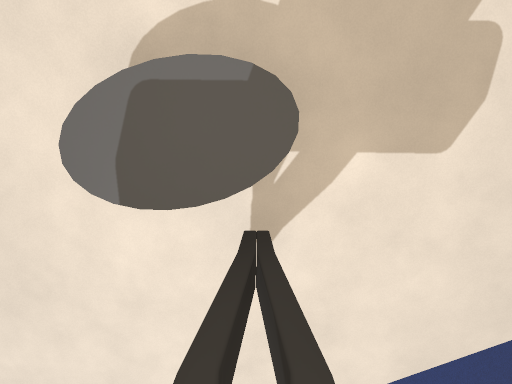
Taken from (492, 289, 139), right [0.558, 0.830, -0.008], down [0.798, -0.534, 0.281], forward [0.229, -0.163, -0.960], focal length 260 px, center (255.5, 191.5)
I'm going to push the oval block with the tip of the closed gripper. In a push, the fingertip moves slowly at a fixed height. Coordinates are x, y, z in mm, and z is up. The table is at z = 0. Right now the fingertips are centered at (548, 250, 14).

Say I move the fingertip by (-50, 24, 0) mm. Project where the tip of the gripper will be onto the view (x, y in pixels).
(239, 144)

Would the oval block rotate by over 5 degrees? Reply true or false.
true
